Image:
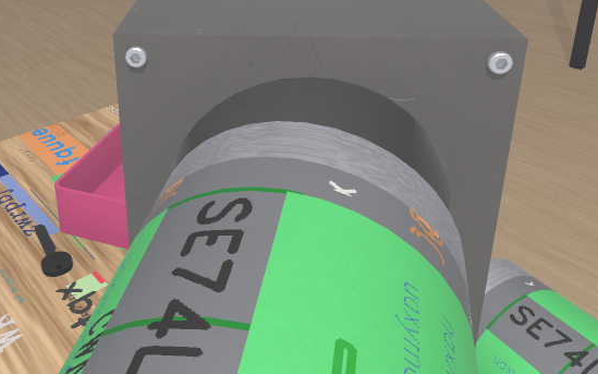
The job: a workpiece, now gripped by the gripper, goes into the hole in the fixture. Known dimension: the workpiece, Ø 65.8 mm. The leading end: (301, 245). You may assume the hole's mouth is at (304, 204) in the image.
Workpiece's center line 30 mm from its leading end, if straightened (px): (310, 356)
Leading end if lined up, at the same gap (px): (310, 262)
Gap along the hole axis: 22.0 mm

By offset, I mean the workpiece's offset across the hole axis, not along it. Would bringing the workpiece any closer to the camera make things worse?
Yes

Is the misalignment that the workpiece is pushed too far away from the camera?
No

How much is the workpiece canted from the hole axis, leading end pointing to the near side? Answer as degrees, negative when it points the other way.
3

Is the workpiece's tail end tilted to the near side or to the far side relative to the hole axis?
Far side

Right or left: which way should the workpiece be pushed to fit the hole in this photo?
It should be pushed to the right.

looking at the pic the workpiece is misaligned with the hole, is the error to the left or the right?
to the left
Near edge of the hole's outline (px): (293, 77)
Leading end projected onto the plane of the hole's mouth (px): (297, 189)
